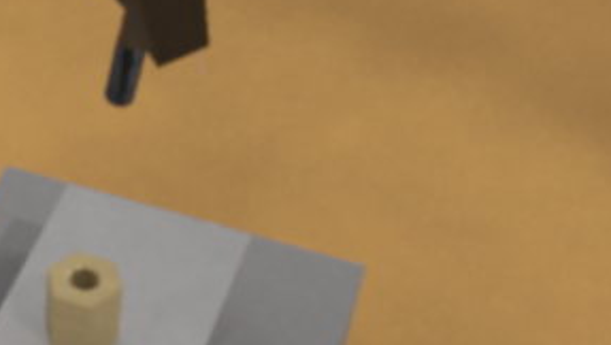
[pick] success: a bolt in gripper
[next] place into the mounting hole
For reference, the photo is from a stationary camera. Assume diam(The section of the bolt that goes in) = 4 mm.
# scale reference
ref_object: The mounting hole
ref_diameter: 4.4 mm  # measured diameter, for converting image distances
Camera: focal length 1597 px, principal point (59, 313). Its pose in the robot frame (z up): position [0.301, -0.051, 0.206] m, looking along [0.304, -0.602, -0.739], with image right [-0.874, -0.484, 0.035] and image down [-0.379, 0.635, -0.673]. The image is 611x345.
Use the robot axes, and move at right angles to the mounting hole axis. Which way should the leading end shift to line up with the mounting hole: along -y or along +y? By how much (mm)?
-y, 1.0 mm

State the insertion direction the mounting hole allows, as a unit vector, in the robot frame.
[0.00, 0.00, -1.00]

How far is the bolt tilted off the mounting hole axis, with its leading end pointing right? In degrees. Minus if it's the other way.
-6

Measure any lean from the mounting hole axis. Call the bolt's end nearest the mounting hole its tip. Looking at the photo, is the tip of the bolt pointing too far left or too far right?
It's pointing too far left.

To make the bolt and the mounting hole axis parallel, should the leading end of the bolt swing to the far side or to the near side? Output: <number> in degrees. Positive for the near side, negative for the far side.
6

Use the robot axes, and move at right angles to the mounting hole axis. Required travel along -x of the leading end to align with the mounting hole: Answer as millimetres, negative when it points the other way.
-3.6

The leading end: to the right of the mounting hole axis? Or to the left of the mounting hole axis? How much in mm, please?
right, 2.8 mm

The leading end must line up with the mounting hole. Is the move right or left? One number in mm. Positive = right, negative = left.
-2.8

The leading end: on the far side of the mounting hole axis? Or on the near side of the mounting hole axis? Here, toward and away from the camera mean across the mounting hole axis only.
near side

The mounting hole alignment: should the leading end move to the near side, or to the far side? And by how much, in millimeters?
far side, 2.4 mm

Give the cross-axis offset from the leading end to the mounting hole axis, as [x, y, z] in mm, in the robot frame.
[3.6, -1.0, 0.0]

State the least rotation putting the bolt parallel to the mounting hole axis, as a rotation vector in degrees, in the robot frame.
[3, 8, 0]
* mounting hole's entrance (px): (84, 277)
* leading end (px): (119, 97)
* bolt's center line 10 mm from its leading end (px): (132, 40)
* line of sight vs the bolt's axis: 45 degrees
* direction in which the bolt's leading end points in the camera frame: [-0.14, 0.58, 0.80]
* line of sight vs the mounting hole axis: 44 degrees

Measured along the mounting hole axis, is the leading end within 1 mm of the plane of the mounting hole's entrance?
no
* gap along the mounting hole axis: 36.0 mm
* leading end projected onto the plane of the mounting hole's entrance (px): (103, 291)
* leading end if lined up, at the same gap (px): (97, 83)
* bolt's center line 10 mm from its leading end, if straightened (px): (124, 33)
